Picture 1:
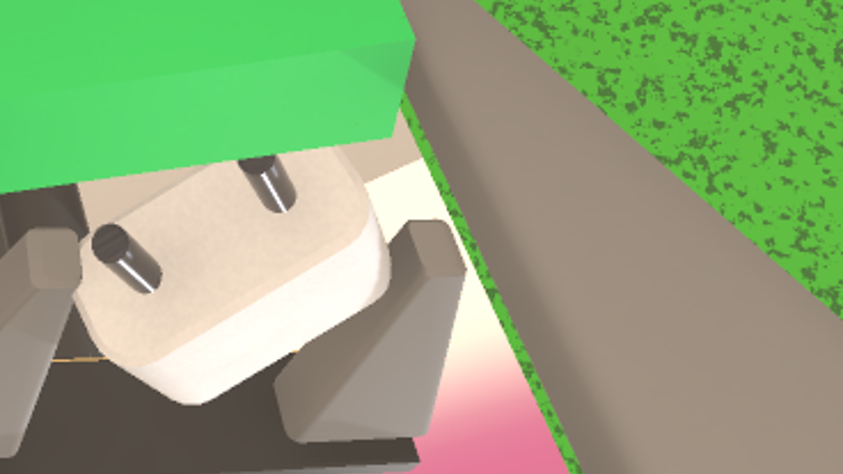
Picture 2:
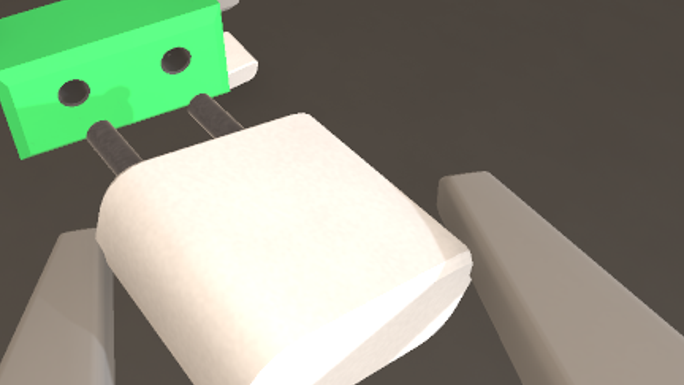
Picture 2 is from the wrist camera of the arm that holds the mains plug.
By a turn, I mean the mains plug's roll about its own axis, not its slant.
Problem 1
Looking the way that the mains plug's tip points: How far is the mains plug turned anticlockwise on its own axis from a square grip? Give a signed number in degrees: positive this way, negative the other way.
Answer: -20
